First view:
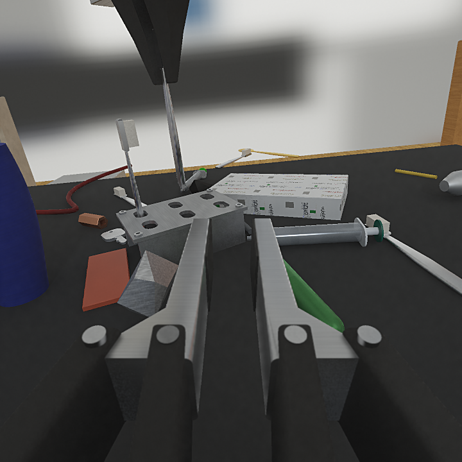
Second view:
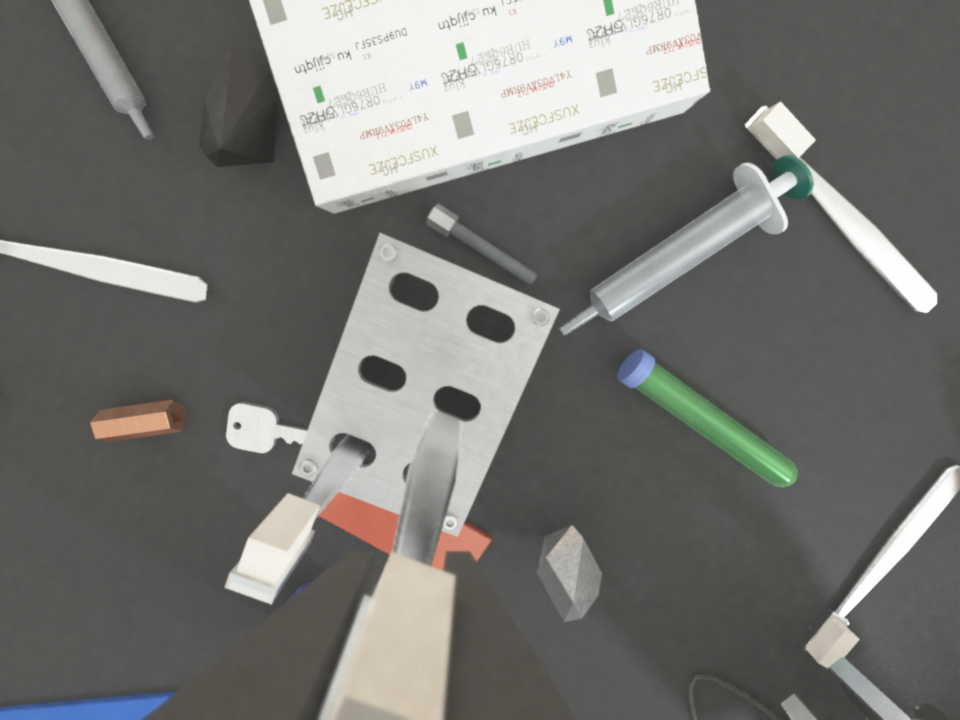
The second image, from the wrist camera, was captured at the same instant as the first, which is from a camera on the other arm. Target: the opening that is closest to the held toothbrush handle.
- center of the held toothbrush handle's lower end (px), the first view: x=182, y=187
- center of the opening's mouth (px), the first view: x=187, y=214
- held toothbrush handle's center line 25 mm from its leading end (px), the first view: x=177, y=158
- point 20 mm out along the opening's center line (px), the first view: x=183, y=192
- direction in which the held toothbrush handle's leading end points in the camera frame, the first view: [0.10, 0.91, 0.40]
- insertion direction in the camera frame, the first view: [0.10, 0.91, 0.41]
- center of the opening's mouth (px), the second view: x=457, y=403
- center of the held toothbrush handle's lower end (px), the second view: x=446, y=418
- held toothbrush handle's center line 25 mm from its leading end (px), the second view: x=439, y=444
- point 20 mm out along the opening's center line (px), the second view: x=454, y=419
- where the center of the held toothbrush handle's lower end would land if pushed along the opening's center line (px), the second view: x=450, y=399
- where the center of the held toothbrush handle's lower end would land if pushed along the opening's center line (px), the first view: x=186, y=212
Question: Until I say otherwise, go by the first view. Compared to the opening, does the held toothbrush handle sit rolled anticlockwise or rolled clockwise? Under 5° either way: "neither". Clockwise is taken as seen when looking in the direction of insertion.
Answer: neither
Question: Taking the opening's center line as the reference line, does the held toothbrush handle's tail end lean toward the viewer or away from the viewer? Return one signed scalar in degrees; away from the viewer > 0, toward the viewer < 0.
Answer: 0.1
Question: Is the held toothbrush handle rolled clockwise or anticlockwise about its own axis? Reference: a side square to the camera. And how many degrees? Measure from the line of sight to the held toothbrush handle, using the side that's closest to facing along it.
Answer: Unclear from this view: somewhere between 7.0° anticlockwise and 41.0° anticlockwise. I'd look again from closer, or from another side.
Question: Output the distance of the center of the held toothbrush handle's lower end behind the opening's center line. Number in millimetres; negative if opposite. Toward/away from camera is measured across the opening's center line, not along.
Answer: 3
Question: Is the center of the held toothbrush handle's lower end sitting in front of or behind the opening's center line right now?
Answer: behind
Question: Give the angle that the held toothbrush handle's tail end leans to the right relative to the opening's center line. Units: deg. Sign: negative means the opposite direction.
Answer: 0.0
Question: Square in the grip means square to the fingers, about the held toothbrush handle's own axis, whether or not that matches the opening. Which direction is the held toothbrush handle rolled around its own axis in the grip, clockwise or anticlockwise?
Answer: clockwise
